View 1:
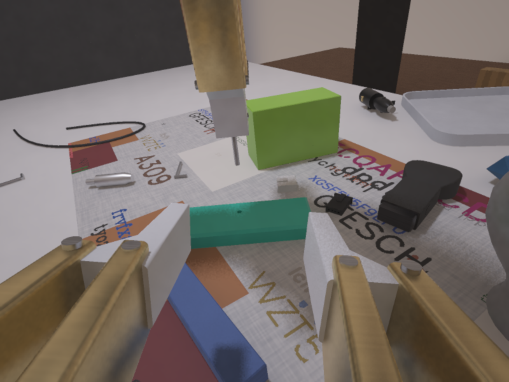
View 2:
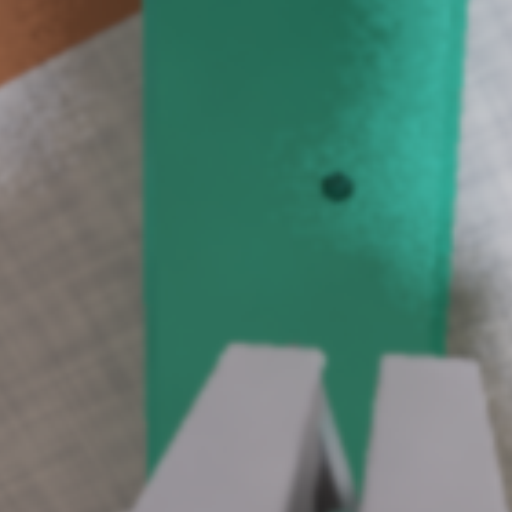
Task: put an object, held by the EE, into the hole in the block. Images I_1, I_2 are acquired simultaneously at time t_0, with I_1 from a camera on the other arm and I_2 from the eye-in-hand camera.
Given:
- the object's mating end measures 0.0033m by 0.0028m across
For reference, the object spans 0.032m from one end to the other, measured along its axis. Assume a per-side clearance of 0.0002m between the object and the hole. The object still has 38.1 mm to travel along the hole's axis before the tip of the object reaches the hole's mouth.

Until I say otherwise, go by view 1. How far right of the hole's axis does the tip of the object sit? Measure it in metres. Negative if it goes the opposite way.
0.0033

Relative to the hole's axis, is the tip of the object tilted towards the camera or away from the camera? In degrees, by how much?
towards, 13 degrees

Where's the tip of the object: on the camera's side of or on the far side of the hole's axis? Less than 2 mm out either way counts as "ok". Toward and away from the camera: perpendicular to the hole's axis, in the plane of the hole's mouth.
ok

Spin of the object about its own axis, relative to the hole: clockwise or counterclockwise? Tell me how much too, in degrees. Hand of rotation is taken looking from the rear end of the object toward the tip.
Unclear from this view: somewhere between 8 degrees clockwise and 23 degrees counterclockwise. A closer look or another angle would help.

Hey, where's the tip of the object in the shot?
[237, 165]

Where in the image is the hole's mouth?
[239, 211]

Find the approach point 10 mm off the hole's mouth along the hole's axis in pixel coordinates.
[237, 200]

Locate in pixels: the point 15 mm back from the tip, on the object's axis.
[234, 142]

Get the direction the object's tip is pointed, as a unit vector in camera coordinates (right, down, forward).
[0.10, 0.93, 0.34]

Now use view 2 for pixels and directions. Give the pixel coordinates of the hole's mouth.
[337, 187]

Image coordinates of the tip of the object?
[294, 358]

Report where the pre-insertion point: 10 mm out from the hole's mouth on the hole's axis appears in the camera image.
[328, 216]

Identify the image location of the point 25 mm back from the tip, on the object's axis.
[334, 501]

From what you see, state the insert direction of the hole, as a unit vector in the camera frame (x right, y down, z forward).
[0.05, -0.34, 0.94]

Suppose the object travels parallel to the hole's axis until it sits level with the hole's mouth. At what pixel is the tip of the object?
[333, 216]

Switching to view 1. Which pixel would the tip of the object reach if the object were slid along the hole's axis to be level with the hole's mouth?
[244, 211]
